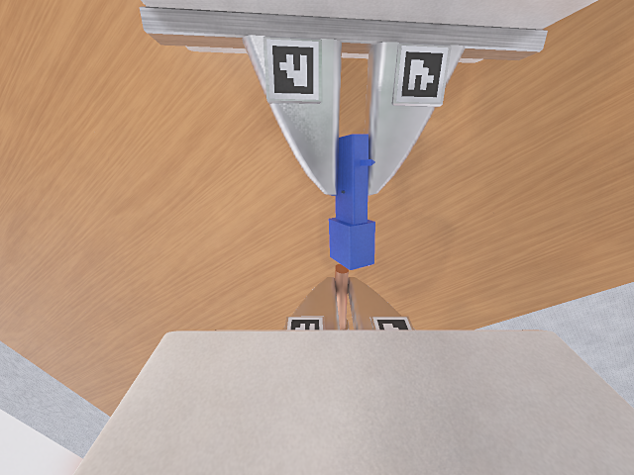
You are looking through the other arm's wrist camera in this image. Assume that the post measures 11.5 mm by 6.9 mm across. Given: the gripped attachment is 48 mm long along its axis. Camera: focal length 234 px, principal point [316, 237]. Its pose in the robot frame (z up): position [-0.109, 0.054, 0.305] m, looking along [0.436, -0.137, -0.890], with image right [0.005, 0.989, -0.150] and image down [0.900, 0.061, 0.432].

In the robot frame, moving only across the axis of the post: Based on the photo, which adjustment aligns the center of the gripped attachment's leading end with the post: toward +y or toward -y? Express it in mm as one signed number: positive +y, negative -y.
-5

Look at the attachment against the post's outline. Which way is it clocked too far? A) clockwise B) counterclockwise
B

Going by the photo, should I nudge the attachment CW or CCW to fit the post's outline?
Nudge it 25° CW.

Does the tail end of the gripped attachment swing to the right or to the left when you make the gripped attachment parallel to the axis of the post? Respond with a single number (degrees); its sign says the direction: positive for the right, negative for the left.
3

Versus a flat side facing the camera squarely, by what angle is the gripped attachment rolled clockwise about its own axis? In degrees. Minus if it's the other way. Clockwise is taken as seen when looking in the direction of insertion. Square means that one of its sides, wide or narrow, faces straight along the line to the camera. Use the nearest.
-33

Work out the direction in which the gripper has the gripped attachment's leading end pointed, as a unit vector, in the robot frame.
[0.99, 0.07, 0.14]

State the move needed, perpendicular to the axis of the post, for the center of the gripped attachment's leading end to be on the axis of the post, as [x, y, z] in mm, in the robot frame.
[3.0, -4.6, -24.8]

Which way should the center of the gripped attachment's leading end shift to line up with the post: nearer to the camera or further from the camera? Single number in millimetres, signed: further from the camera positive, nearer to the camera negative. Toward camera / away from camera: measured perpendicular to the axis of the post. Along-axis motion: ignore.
25

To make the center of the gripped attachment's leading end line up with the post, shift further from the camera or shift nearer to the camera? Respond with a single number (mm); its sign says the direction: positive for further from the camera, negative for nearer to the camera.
25

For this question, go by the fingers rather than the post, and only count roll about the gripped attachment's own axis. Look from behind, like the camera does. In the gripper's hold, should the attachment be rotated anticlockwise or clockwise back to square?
It should be rotated clockwise by 20 degrees.

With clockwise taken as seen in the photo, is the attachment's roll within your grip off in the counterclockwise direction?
Yes

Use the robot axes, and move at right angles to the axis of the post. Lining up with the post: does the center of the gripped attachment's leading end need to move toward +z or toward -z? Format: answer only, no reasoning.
-z

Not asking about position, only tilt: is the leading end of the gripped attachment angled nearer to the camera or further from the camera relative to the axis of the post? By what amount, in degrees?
2° nearer

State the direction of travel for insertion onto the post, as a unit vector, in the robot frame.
[0.99, 0.01, 0.12]

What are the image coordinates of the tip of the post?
[341, 268]

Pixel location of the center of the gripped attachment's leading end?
[351, 260]

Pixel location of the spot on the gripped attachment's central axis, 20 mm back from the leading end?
[350, 213]

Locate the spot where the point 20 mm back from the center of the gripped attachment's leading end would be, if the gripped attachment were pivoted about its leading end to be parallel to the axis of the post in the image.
[353, 213]

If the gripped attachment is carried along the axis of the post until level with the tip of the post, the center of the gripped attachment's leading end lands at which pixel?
[349, 294]
